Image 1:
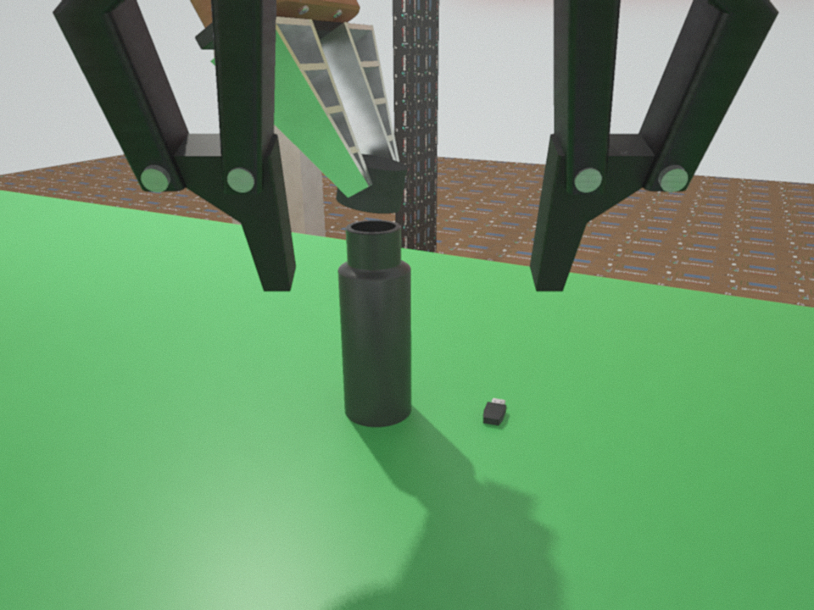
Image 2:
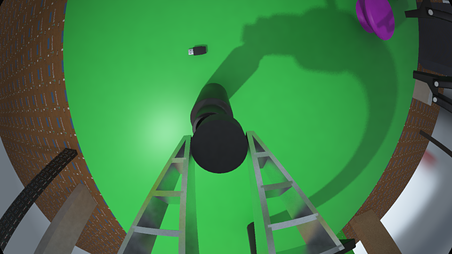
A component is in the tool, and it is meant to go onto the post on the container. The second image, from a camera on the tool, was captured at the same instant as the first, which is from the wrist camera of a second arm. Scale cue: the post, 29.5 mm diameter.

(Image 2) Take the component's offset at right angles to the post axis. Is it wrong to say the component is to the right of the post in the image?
No

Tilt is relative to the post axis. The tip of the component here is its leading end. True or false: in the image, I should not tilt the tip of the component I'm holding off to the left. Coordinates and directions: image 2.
False

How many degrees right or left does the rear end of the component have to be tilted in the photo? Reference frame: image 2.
3° right.

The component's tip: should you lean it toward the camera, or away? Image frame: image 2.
toward

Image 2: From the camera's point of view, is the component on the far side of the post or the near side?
The near side
